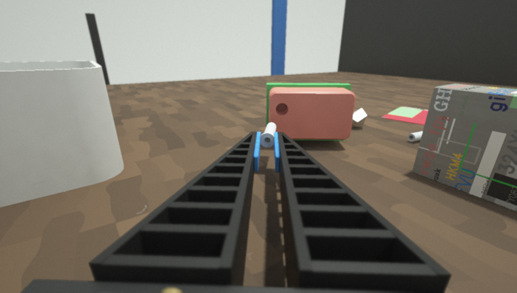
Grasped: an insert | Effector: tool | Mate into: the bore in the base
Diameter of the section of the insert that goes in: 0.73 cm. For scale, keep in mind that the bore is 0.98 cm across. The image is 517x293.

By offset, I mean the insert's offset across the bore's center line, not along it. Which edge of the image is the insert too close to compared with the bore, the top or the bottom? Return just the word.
bottom
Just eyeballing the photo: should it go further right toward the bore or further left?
It should go further right.
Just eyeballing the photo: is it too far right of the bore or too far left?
It's too far left.
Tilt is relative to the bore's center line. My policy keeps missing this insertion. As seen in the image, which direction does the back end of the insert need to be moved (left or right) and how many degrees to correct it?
Right, 6 degrees
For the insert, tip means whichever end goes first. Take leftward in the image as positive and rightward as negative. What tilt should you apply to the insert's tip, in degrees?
6°
